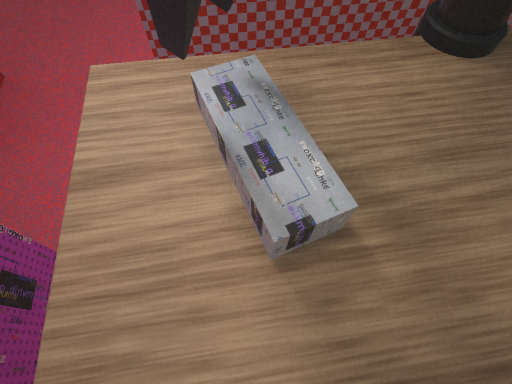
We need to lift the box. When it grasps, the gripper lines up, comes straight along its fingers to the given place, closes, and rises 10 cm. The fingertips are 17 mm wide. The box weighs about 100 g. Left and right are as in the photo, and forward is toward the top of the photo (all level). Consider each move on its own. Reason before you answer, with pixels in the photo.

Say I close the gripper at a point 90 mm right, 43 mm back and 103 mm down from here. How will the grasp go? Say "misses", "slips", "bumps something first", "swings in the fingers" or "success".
Open fingertips: (291, 181) and (313, 136)
Their height above the table: -22 mm
Way in: a finger hits the box at (319, 150).
Answer: bumps something first

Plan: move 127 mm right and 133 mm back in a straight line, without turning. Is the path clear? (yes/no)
Path of the gripper's tip: (197, 27) to (418, 184)
Height above the table: 81 mm to 81 mm
Nothing is in the way.
Answer: yes
